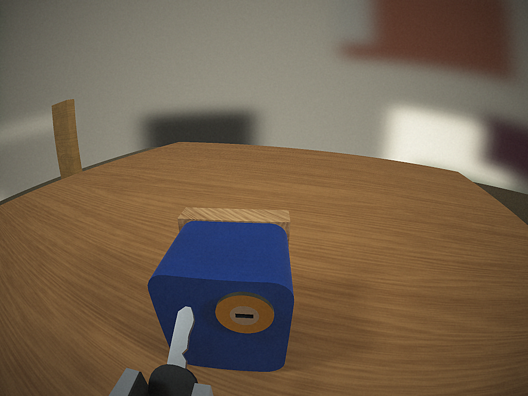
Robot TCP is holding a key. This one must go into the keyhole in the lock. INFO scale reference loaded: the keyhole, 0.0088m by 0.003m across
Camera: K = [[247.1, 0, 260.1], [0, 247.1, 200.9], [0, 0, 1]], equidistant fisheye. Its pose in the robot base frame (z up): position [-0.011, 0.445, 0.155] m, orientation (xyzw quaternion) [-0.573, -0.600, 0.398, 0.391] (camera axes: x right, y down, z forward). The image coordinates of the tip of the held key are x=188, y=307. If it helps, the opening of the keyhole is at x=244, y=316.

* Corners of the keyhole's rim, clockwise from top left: x=235, y=313, x=253, y=314, x=253, y=318, x=235, y=317
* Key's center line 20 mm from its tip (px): x=180, y=350
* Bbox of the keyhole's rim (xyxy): [235, 313, 253, 318]
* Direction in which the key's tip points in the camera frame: [0.09, -0.76, 0.65]
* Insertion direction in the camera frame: [0.04, -0.38, 0.93]
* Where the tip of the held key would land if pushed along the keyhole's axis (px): x=193, y=295
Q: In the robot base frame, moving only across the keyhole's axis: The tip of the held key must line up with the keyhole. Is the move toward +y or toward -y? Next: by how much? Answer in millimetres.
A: +y, 23.6 mm
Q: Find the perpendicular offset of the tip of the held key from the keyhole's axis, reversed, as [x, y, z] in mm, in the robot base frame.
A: [0.0, 23.6, -11.7]
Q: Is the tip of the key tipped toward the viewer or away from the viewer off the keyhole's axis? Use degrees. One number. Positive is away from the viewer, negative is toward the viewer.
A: -27
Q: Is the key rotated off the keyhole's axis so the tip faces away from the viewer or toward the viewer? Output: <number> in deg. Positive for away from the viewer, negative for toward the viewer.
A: -27
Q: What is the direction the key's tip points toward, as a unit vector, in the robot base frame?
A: [-0.89, 0.06, 0.46]
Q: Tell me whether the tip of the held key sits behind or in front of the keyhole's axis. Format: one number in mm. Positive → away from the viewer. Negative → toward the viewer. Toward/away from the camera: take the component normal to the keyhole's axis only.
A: -5.7
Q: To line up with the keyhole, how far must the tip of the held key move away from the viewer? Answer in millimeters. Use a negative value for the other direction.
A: 5.7
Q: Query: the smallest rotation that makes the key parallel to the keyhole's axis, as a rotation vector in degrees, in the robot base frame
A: [0, -27, 3]
